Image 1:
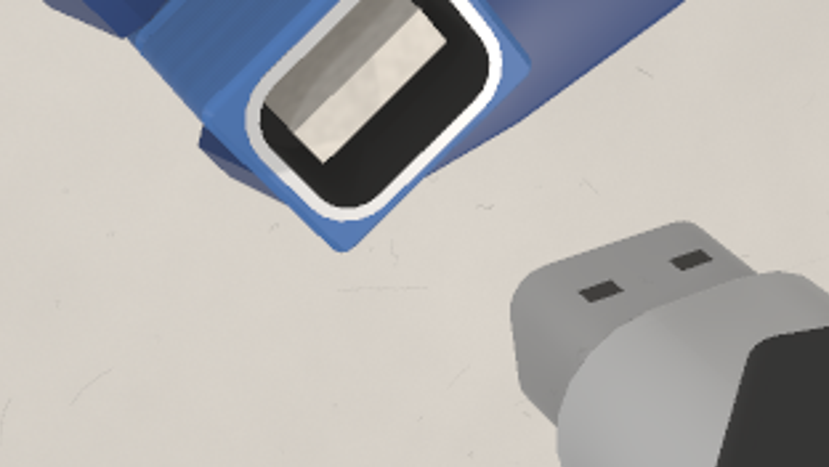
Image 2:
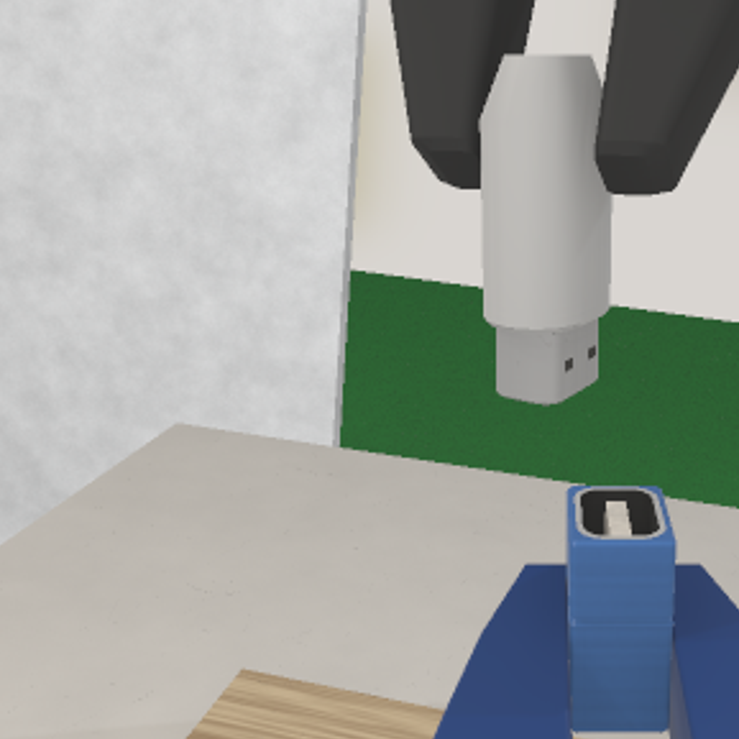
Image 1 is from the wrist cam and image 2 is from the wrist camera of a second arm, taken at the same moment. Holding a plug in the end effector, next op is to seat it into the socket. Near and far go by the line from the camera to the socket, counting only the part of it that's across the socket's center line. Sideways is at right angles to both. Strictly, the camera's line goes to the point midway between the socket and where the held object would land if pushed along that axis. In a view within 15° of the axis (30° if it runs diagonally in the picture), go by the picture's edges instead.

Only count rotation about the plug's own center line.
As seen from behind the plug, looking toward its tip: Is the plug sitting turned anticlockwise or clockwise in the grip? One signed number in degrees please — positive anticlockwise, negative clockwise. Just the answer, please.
-15
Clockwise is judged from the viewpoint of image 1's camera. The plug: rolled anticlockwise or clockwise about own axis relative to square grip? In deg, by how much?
15° clockwise
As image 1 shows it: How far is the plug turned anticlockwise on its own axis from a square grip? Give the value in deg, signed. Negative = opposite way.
-15
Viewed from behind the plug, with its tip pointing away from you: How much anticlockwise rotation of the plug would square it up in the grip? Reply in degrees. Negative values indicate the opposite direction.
+15
